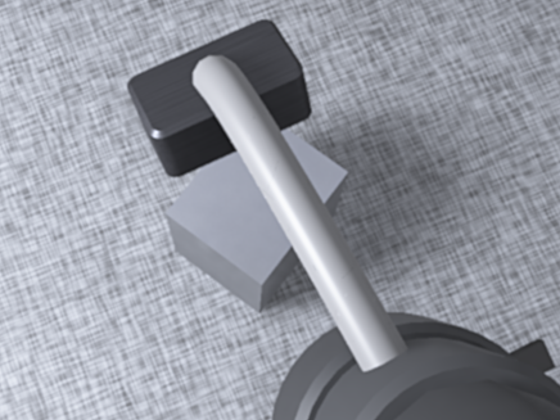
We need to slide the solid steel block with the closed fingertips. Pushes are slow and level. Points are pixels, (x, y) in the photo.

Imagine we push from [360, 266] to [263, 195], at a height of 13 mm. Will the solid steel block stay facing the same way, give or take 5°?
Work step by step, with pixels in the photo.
In the photo, it goes mostly left.
The center of mass is at [256, 214]. Projected to the push's height, it's at [255, 227].
The push's line passes above the center of mass.
Pushing left, above the center of mass, turns it counterclockwise.
Answer: No.
